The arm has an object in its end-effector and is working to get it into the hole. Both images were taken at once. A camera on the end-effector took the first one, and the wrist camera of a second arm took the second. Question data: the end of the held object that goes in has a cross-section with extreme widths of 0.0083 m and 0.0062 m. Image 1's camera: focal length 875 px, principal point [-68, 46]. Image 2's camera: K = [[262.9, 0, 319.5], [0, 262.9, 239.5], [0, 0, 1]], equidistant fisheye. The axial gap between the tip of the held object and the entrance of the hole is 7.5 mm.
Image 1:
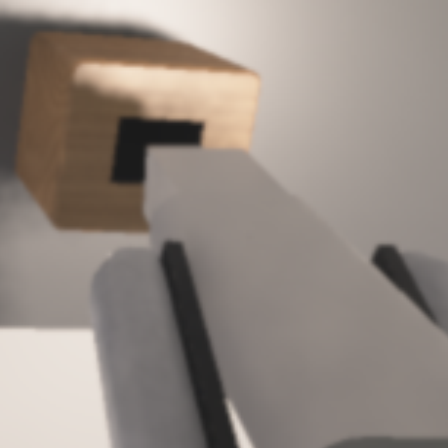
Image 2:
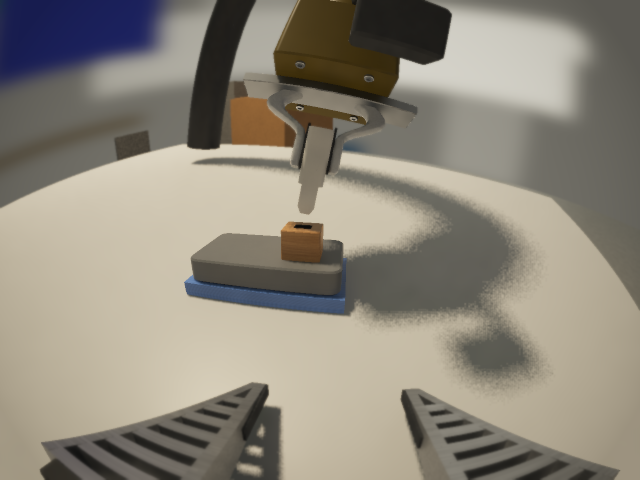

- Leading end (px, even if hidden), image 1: [182, 166]
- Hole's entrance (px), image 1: [157, 152]
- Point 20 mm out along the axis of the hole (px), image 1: [258, 231]
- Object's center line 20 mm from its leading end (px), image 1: [256, 264]
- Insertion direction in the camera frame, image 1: [-0.15, -0.19, 0.97]
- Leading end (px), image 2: [304, 213]
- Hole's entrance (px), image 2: [303, 226]
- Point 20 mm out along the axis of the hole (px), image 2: [303, 188]
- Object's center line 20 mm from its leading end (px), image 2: [312, 174]
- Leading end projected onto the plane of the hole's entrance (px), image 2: [304, 227]
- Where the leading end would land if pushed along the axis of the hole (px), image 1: [150, 142]
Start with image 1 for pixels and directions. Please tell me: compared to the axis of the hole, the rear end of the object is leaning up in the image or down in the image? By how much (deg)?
1 deg down
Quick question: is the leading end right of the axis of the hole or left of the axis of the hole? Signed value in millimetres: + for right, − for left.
-0.8
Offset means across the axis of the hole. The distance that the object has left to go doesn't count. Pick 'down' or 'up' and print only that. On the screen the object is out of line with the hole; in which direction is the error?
up
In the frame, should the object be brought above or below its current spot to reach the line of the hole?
Below
